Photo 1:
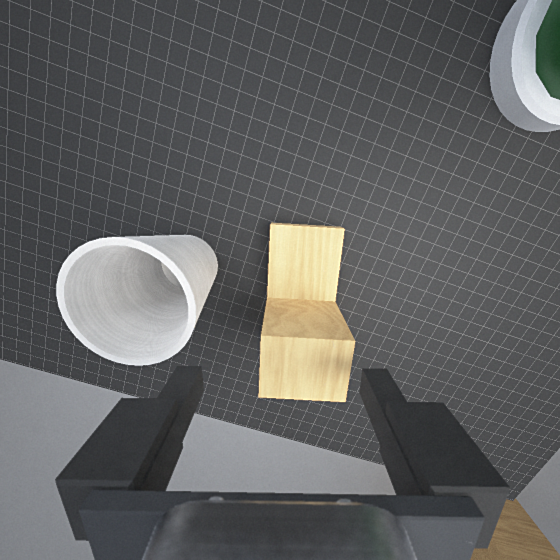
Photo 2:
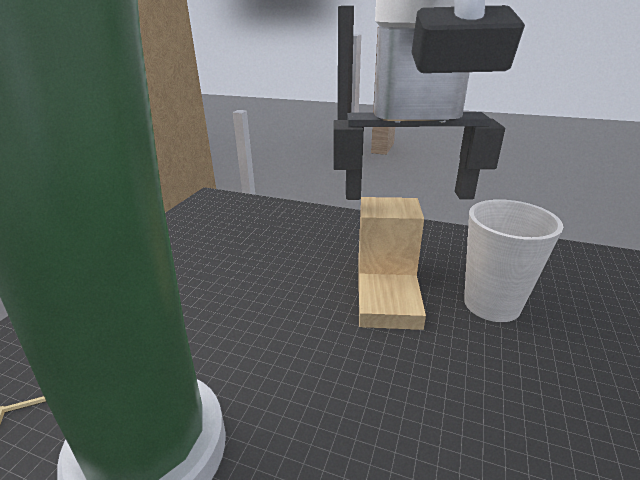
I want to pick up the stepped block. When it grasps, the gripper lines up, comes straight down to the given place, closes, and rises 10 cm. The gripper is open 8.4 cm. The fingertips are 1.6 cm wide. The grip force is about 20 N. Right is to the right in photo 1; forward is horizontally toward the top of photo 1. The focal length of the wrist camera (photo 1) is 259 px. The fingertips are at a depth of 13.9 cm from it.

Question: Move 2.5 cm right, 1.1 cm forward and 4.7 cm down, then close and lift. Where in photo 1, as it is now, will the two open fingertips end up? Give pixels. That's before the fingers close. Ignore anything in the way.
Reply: [257, 319] and [378, 320]

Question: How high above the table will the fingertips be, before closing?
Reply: 4.0 cm

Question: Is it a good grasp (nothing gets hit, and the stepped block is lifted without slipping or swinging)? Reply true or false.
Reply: true

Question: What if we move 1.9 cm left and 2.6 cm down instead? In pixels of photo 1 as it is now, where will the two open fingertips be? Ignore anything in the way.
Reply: [185, 349] and [317, 351]

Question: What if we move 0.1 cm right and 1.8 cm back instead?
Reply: [208, 404] and [358, 406]
